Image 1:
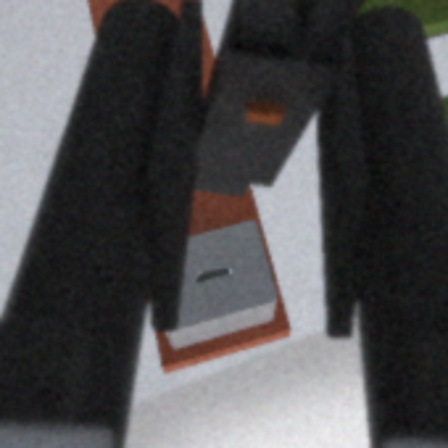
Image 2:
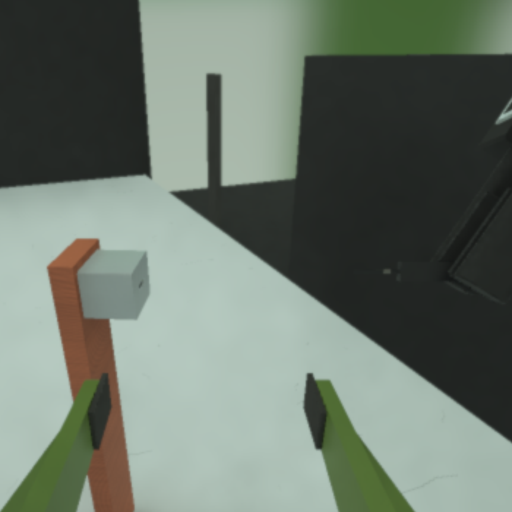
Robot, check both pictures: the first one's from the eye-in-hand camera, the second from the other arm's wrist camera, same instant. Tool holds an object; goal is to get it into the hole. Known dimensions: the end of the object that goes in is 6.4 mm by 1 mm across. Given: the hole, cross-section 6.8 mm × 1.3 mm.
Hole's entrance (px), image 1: [212, 274]
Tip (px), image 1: [218, 190]
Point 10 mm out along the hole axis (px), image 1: [211, 259]
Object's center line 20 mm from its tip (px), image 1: [241, 137]
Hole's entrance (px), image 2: [141, 284]
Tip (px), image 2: [353, 271]
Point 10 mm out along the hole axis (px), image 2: [172, 285]
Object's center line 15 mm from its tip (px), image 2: [407, 271]
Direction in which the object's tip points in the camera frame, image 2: [-0.97, -0.04, 0.25]
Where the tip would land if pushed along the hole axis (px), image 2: [139, 266]
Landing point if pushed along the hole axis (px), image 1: [225, 307]
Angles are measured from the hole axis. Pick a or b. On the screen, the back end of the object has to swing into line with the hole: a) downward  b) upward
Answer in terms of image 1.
b
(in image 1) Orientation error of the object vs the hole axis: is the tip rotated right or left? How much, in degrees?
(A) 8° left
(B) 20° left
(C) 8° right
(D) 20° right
A
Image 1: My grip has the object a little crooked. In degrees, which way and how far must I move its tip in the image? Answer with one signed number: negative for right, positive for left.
-8°
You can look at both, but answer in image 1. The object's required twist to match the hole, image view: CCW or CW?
CCW
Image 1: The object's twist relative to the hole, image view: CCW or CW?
CW
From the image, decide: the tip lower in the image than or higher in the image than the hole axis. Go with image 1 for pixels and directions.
Lower
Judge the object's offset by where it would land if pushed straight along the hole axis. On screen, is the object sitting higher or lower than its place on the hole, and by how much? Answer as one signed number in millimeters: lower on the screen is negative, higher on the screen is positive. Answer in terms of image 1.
-6 mm
